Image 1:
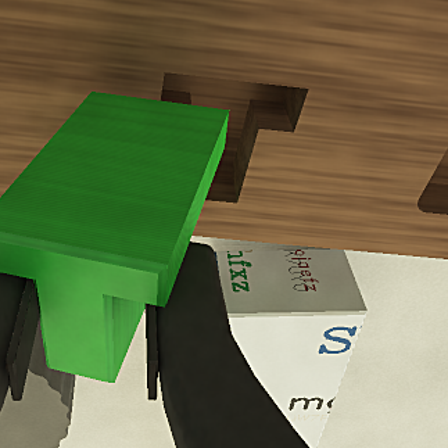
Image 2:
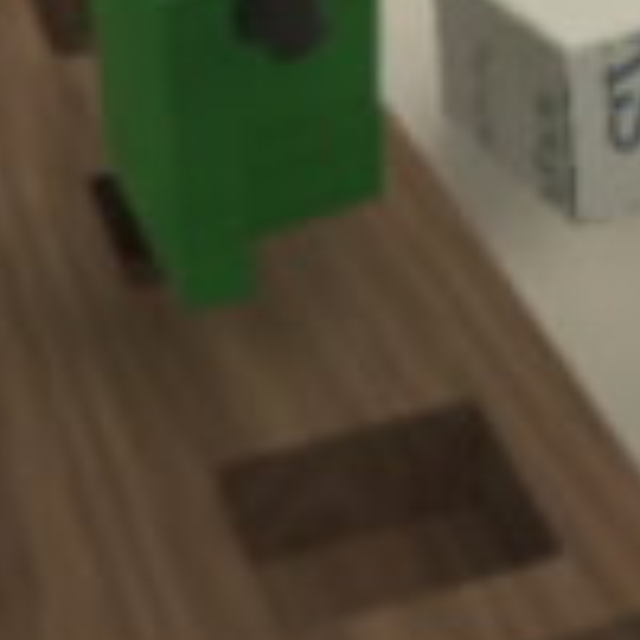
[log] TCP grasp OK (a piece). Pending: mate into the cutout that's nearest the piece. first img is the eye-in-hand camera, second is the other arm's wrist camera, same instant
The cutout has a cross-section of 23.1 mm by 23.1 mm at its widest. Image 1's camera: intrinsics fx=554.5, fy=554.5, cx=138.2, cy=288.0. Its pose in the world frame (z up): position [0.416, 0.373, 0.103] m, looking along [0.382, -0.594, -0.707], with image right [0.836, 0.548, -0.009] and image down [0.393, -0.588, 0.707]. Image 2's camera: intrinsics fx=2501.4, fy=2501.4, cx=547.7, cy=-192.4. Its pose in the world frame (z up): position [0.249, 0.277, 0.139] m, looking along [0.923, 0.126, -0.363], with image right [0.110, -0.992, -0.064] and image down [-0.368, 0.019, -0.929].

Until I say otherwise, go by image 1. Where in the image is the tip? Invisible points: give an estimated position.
(157, 161)
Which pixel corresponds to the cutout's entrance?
(221, 145)
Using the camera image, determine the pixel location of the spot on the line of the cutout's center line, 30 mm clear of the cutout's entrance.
(243, 263)
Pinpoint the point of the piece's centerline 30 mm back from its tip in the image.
(96, 277)
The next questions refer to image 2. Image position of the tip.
(256, 205)
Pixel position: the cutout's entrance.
(224, 204)
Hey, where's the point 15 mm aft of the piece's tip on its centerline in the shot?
(249, 85)
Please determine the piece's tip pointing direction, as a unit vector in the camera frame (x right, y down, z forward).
[-0.03, 0.80, 0.60]
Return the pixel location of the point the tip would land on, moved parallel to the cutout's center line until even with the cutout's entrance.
(263, 255)
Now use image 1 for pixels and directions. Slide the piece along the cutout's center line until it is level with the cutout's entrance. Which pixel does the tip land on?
(157, 144)
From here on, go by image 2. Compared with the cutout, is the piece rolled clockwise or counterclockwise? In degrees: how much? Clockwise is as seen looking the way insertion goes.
Counterclockwise, 6°
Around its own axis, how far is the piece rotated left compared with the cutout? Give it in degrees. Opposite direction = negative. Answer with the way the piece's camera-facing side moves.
-6
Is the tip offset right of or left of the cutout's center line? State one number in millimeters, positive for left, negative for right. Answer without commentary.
-3.0
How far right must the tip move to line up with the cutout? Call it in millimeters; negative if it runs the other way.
-3.0
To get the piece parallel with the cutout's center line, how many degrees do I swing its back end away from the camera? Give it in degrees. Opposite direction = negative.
16
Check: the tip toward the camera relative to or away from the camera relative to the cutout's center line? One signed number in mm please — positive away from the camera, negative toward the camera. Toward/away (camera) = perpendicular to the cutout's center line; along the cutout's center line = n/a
-10.6
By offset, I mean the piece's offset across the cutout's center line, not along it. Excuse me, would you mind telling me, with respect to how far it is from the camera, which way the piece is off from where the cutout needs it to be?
Too near the camera
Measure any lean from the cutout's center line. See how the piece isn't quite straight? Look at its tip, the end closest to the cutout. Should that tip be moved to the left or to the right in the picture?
Right
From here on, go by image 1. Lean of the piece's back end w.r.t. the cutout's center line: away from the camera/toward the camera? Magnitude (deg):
Toward, 5°
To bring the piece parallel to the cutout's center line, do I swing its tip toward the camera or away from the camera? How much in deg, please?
Toward, 5°
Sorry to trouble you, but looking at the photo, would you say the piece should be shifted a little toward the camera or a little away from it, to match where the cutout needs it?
away
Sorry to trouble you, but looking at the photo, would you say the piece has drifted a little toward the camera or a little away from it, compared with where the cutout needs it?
toward
